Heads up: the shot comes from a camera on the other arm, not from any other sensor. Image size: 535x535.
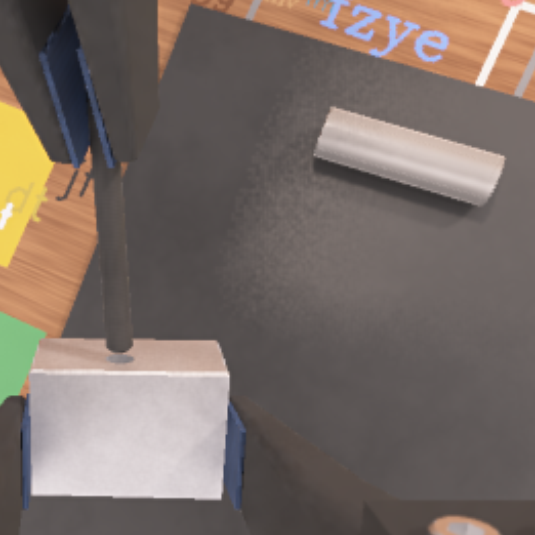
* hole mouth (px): (119, 358)
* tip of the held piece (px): (119, 350)
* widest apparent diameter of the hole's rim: 29 px
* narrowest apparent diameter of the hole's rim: 9 px
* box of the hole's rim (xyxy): [105, 354, 134, 363]
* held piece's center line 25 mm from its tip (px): (107, 182)
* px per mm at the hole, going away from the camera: 2.1
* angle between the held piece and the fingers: 26 degrees
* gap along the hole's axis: 2 mm
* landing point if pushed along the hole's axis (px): (119, 362)
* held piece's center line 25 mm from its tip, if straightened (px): (122, 179)
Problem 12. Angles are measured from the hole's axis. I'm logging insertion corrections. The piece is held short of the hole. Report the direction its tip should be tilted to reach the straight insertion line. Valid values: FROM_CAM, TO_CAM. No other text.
TO_CAM
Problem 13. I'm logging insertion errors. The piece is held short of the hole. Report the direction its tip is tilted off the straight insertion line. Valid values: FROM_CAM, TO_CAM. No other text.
FROM_CAM
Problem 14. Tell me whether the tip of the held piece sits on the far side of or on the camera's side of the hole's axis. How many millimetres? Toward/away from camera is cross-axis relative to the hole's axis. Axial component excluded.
camera's side, 2 mm
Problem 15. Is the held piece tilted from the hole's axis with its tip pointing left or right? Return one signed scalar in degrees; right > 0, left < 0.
+5
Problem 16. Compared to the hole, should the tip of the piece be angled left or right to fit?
Left.
